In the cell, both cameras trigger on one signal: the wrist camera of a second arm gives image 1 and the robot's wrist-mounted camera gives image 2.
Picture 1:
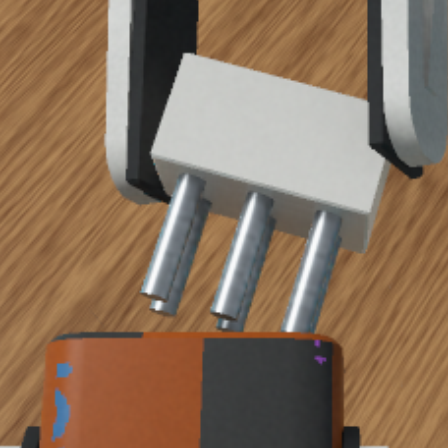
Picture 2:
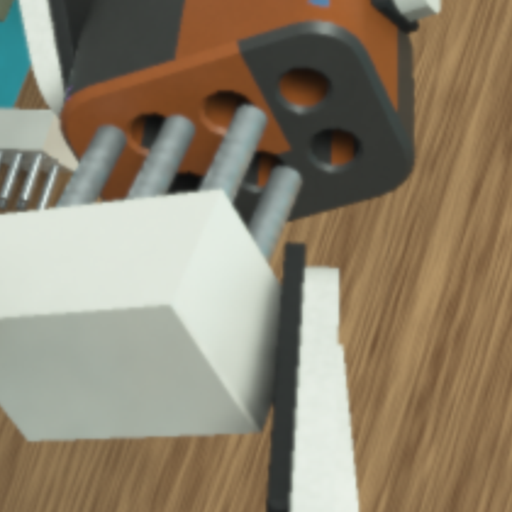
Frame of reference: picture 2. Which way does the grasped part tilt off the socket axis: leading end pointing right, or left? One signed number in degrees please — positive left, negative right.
-13.2
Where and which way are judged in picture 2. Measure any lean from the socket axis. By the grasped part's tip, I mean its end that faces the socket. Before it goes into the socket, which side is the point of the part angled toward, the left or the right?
It's angled toward the right.
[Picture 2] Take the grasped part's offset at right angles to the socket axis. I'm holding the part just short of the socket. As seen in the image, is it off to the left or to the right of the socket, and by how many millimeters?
To the left, 4.3 mm
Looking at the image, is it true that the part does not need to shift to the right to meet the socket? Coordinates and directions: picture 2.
No
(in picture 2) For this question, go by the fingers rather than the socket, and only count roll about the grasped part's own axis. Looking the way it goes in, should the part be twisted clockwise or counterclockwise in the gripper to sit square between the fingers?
It should be twisted clockwise in the gripper.
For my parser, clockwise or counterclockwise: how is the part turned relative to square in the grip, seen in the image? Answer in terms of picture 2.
counterclockwise
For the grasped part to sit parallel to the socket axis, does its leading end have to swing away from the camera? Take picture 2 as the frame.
yes
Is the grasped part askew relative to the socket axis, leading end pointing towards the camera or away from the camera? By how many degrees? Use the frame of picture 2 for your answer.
7.9 deg towards
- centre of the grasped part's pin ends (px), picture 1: x=226, y=324
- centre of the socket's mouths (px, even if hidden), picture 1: x=193, y=351
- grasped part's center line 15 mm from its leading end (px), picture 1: x=264, y=201
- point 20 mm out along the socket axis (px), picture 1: x=199, y=183
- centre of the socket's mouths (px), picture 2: x=244, y=142
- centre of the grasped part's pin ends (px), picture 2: x=198, y=157
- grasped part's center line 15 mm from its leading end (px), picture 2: x=144, y=272
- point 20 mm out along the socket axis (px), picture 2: x=228, y=286
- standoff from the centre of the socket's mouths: 2.7 mm
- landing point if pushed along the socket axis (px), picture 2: x=200, y=139
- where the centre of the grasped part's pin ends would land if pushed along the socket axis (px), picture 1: x=225, y=347
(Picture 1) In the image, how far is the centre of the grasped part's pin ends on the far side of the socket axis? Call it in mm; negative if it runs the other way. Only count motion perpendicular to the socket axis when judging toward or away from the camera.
-2.3
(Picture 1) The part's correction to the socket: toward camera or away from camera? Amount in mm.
Away from camera, 2.3 mm.
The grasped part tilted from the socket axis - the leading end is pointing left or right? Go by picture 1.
left
